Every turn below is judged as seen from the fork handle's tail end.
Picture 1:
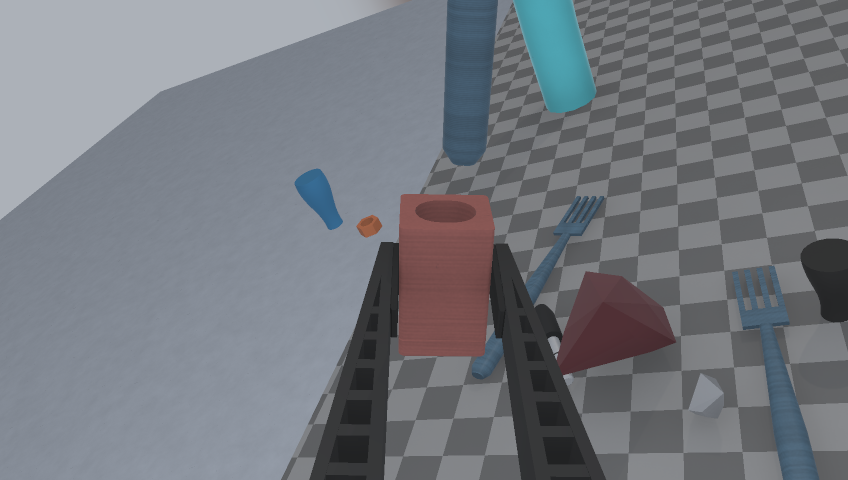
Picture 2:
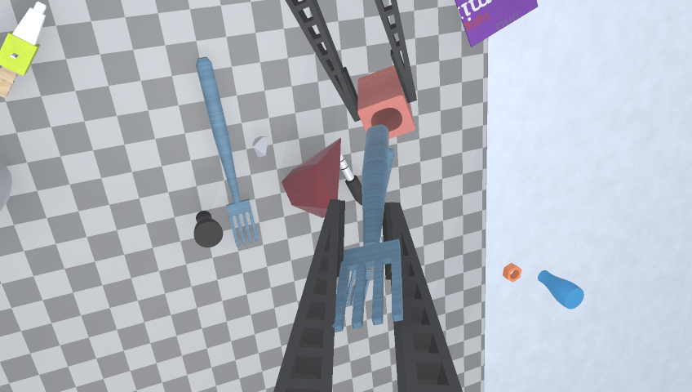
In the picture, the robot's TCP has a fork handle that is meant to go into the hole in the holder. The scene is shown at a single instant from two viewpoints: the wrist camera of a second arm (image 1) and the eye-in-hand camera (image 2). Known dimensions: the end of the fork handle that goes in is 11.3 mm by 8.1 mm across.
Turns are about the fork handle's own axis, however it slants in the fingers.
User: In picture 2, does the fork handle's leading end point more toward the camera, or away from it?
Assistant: away
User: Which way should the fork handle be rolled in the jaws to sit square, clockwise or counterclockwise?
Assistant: clockwise
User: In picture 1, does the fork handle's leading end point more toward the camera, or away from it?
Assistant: away
